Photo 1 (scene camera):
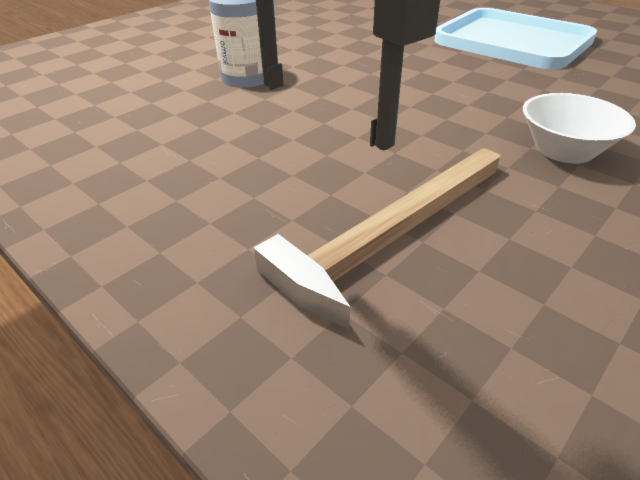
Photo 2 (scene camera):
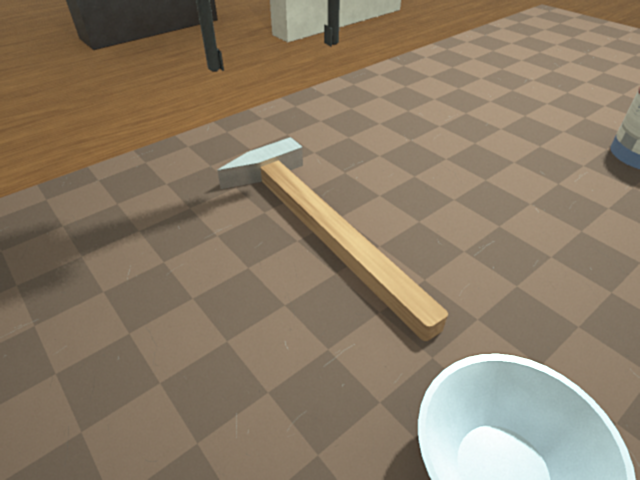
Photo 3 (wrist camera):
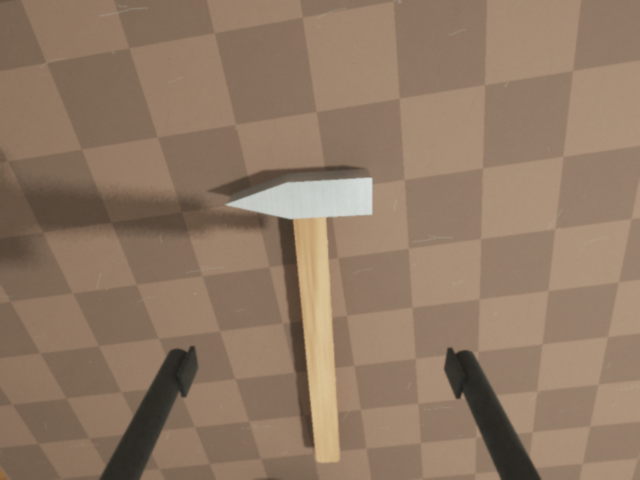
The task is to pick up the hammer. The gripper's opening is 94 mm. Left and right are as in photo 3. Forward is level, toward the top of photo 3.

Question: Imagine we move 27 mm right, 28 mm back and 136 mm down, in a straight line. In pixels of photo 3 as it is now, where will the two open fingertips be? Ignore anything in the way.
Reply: (294, 258) and (421, 259)

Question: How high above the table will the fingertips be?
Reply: -10 mm

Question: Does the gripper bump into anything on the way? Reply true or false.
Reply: true

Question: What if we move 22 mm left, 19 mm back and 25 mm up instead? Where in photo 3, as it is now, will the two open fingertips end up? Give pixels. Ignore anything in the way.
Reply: (118, 452) and (395, 453)

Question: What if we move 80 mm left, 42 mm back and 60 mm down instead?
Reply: (99, 341) and (263, 342)

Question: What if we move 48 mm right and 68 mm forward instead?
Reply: (325, 182) and (635, 183)
